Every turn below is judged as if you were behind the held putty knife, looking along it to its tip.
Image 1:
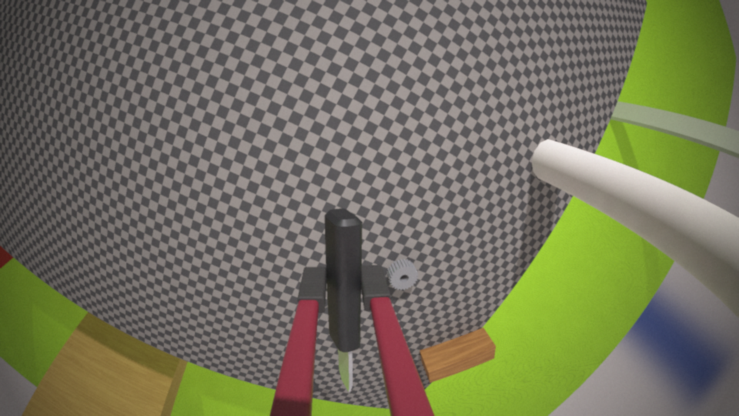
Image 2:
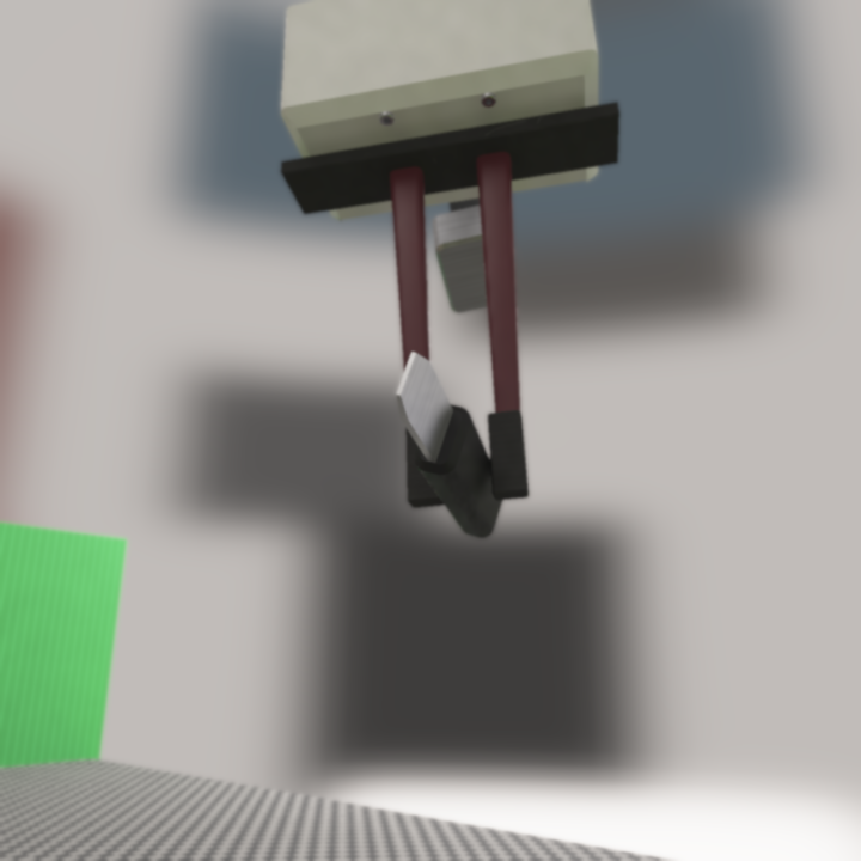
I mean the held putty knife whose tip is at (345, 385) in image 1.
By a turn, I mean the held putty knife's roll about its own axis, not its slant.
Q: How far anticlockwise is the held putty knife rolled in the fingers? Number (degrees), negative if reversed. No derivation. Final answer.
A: 21
